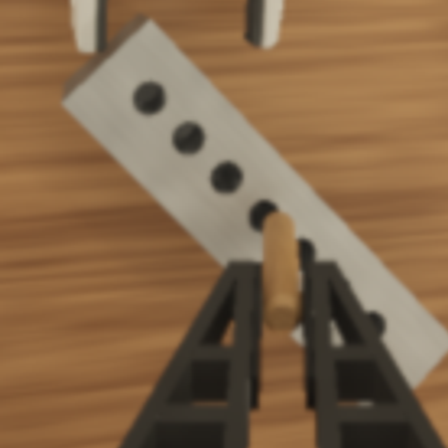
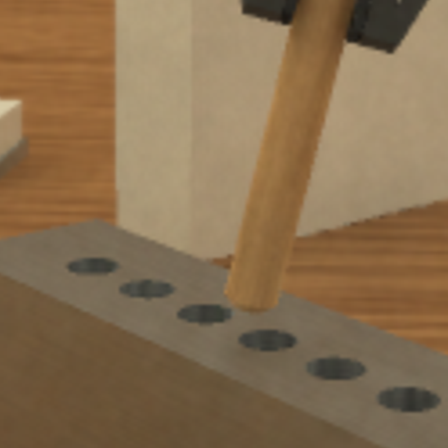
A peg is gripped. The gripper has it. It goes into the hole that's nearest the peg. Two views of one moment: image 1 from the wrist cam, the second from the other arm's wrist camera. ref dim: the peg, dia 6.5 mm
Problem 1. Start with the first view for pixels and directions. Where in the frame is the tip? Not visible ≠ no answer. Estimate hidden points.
(279, 225)
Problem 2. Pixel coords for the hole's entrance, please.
(264, 216)
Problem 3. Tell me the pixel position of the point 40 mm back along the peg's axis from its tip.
(282, 307)
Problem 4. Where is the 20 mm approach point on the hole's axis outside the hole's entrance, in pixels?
(286, 245)
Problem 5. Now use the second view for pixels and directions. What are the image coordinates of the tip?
(248, 307)
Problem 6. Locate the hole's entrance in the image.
(268, 340)
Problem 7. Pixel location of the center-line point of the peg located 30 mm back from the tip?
(309, 67)
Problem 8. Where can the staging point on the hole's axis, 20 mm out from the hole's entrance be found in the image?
(271, 180)
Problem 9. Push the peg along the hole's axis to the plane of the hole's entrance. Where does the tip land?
(248, 336)
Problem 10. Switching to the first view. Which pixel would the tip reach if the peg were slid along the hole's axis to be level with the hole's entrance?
(275, 219)
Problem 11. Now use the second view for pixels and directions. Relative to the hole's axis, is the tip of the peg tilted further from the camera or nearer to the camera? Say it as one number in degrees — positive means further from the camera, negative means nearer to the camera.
-1.6
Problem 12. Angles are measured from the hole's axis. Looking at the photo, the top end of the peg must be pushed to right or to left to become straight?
left
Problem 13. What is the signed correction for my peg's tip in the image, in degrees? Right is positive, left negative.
12.4°
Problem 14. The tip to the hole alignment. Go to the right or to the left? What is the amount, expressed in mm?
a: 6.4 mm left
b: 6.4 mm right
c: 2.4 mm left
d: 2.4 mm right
d
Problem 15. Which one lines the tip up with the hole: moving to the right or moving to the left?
right
